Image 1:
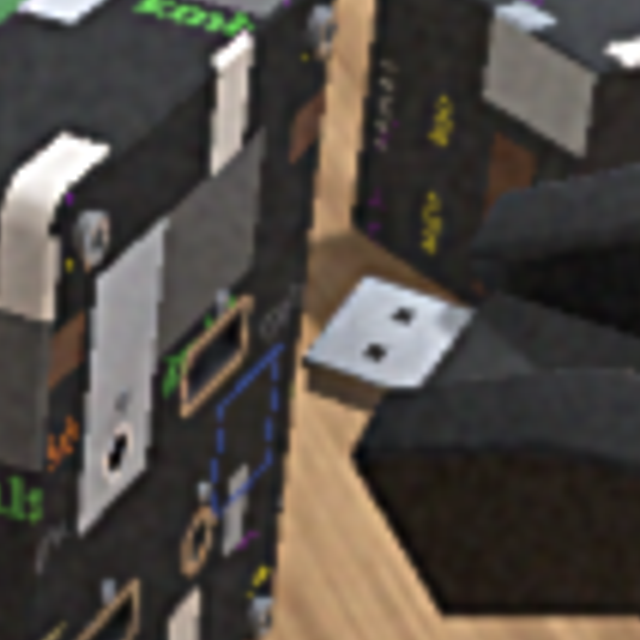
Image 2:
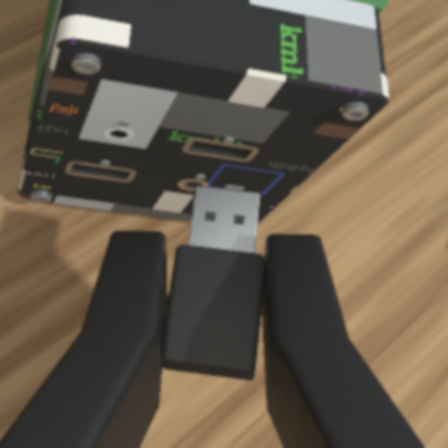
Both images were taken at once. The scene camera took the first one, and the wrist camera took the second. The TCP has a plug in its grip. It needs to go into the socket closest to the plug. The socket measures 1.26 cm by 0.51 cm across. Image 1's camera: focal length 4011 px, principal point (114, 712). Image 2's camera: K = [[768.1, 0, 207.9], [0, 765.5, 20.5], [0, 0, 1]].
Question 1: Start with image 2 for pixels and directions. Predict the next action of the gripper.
Swing the plug's back end 5° to the right, pivoting on its tip. Roll it 17° clockwise, as seen from its back end. Move the plug 2 mm to the left and 5 mm further from the camera. Then guide it straight in.
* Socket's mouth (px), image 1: (214, 355)
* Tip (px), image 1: (334, 333)
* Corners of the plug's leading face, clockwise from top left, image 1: (365, 274), (366, 311), (303, 393), (301, 356)
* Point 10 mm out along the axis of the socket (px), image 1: (314, 384)
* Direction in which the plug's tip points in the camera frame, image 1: [-0.86, -0.34, 0.39]
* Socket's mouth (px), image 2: (220, 150)
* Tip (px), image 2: (227, 193)
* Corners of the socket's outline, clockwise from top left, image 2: (194, 140), (254, 149), (245, 159), (187, 150)
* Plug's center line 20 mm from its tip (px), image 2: (215, 301)
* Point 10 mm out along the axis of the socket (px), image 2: (219, 196)
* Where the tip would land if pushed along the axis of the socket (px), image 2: (228, 138)
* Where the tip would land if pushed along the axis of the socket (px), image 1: (219, 301)

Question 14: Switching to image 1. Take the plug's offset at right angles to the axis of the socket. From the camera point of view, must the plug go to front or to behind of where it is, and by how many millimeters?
To behind, 3 mm
